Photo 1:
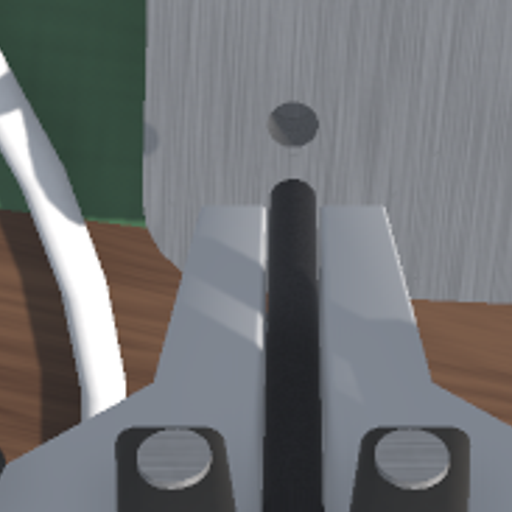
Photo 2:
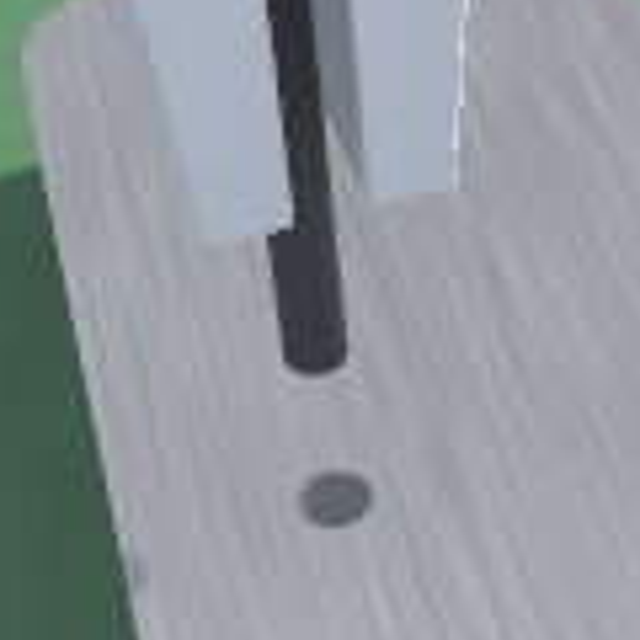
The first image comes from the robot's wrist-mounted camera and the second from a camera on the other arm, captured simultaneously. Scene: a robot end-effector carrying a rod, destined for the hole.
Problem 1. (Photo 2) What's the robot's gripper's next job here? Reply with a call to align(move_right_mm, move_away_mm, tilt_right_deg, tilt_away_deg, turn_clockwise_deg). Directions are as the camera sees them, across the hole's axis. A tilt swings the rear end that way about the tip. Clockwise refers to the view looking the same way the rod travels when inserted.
align(0.1, -0.3, 0, 0, 0)
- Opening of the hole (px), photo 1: [293, 124]
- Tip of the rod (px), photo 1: [292, 199]
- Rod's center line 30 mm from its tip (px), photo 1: [292, 410]
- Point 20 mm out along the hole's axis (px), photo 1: [293, 231]
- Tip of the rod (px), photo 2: [315, 352]
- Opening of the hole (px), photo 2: [334, 498]
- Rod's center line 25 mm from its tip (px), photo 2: [279, 58]
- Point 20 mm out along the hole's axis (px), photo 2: [310, 301]
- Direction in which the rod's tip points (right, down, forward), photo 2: [0.08, 0.71, 0.70]
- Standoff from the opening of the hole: 14.9 mm
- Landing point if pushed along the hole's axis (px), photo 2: [333, 496]
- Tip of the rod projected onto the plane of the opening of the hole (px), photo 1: [292, 122]
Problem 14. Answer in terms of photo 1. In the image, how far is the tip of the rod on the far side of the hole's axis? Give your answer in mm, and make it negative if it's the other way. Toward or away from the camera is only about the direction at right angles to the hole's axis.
-0.3
